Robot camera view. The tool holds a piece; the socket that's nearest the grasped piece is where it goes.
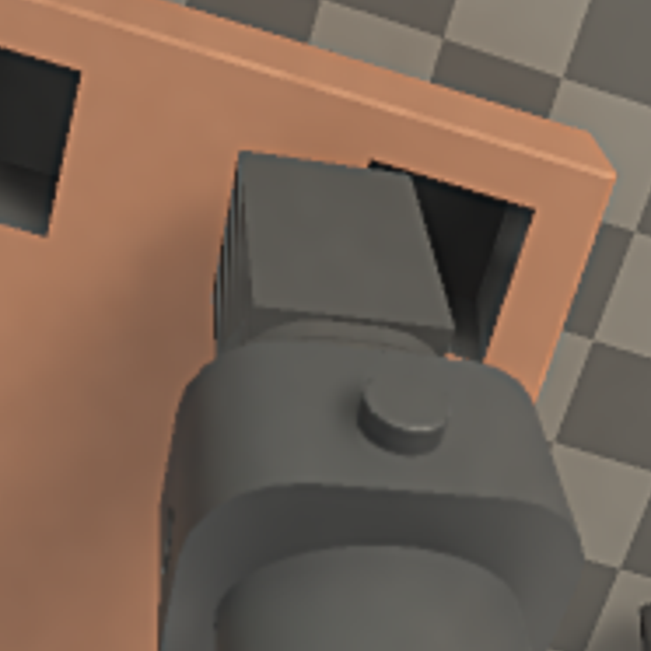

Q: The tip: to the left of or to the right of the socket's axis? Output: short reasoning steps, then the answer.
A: Tip at (308, 231), socket at (428, 264)
Gap along the axis ≈ 5.2 mm
Pushed straight in, it lands at (312, 219)
Its miss has a component of 114.7 px to the left
Scale that way ≈ 9.32 px/mm
Offset = 114.7 / 9.32 = 12.3 mm
Answer: Left
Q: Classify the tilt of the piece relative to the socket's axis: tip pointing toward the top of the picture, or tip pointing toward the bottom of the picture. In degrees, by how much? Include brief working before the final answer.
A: Tip at (308, 231)
50 mm back along its center line: (367, 596)
If it were straight, that would be at (243, 414)
The difference has a component of 201.3 px toward the bottom of the picture
At about 12.87 px/mm, that's 201.3 / 12.87 = 15.6 mm
Its tail end leans asin(15.6 / 50) = 18° that way, so its tip points toward the top of the picture
Answer: 18° up
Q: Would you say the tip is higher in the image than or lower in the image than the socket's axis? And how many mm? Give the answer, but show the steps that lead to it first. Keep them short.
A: Tip at (308, 231), socket at (428, 264)
Gap along the axis ≈ 5.2 mm
Pushed straight in, it lands at (312, 219)
Its miss has a component of 45.0 px toward the top of the picture
Scale that way ≈ 9.06 px/mm
Offset = 45.0 / 9.06 = 5.0 mm
Answer: 5.0 mm higher
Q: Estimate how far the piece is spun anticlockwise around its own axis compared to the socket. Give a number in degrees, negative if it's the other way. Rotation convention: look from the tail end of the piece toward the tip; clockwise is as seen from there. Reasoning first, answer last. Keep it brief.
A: Across its tip, its midline runs from (229, 220) to (385, 241)
Matched to the socket, that would run from (230, 216) to (383, 245)
So it's rolled about 4° anticlockwise
Answer: +4
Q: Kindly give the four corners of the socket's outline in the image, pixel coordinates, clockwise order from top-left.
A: (370, 158), (535, 209), (483, 364), (323, 317)
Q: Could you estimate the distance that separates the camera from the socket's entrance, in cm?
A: 14.1 cm
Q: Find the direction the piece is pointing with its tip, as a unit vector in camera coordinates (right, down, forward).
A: [-0.16, -0.62, 0.77]
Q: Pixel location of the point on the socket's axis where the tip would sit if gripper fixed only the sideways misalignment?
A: (428, 277)
